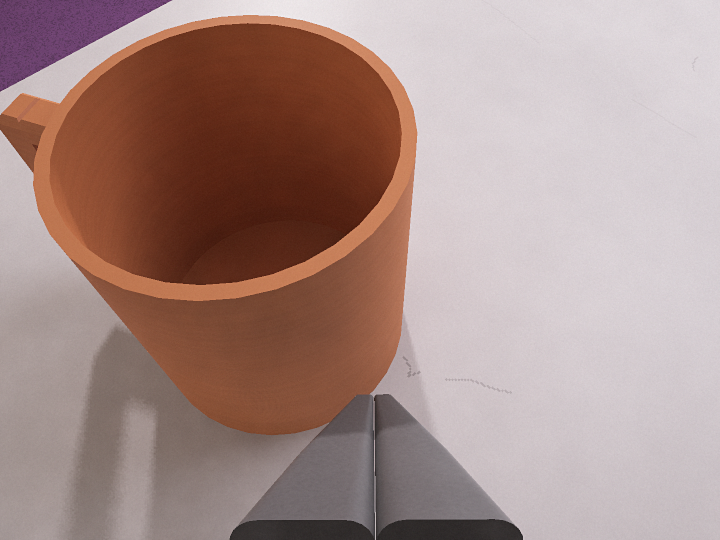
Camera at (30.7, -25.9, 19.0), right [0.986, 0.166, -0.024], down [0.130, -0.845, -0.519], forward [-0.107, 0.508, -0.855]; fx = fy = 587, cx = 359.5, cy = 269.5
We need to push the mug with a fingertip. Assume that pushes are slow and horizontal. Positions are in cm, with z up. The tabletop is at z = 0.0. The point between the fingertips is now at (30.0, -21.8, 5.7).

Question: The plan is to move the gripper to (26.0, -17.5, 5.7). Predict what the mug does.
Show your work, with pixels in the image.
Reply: The push goes from (373, 413) to (250, 238).
In the image, it goes mostly up.
The center of mass is at (248, 253). Projected to the push's height, it's at (235, 216).
The push's line passes through the center of mass.
Pushing up, through the center of mass, slides it with almost no turn.
Answer: It slides along with almost no turn.

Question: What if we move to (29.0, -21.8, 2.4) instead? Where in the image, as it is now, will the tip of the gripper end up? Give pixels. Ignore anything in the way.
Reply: (337, 444)

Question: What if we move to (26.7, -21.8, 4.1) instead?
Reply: (246, 412)

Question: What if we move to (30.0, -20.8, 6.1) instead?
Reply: (380, 368)

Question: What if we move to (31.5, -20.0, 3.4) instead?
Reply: (434, 387)

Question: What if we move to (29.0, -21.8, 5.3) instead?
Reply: (330, 411)

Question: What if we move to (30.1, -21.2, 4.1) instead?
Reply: (380, 413)

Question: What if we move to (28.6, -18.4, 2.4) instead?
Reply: (344, 332)
